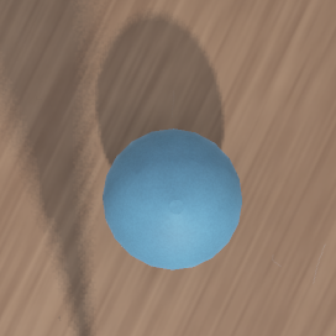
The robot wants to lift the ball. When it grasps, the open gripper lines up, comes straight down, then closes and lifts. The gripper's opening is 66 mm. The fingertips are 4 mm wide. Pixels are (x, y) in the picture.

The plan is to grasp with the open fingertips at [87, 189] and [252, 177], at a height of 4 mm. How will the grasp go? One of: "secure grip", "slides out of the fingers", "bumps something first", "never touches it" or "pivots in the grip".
secure grip
